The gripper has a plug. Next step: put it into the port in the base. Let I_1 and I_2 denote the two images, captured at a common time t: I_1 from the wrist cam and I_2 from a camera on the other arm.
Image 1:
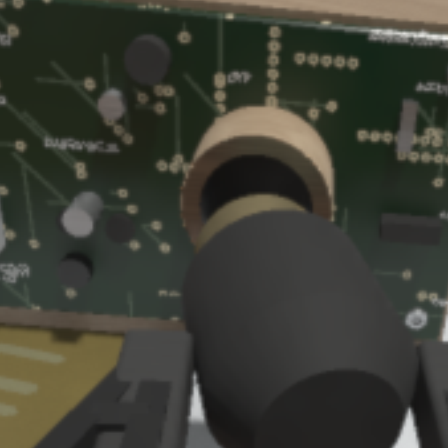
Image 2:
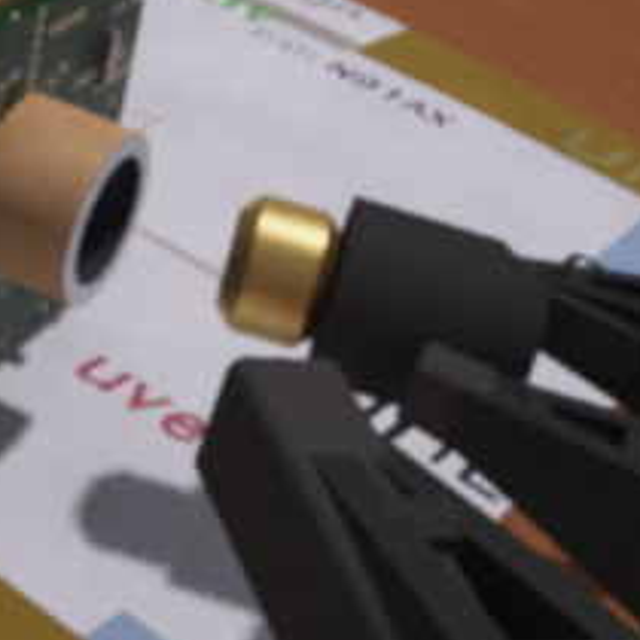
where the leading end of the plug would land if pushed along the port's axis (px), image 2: (115, 207)
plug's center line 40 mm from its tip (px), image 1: (328, 425)
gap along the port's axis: 16.5 mm
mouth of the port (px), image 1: (256, 209)
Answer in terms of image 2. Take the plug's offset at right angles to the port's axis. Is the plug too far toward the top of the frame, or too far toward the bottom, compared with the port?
Too far toward the top
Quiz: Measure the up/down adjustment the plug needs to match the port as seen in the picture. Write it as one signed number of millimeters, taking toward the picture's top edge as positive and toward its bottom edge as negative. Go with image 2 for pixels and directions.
-1.9 mm
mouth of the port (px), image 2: (108, 221)
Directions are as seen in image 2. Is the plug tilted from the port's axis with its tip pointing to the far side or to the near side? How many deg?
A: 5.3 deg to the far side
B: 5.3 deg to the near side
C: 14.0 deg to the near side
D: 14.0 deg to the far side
C
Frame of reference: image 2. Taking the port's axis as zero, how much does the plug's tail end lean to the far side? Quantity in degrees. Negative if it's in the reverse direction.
14.0
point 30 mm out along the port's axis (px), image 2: (315, 311)
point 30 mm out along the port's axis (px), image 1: (236, 303)
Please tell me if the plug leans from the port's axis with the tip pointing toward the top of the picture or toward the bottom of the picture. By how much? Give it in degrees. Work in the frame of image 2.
down, 7.2 deg
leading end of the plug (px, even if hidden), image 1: (255, 247)
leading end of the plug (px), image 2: (227, 256)
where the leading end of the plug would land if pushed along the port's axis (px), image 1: (264, 201)
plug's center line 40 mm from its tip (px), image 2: (519, 345)
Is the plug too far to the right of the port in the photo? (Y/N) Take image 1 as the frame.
Y
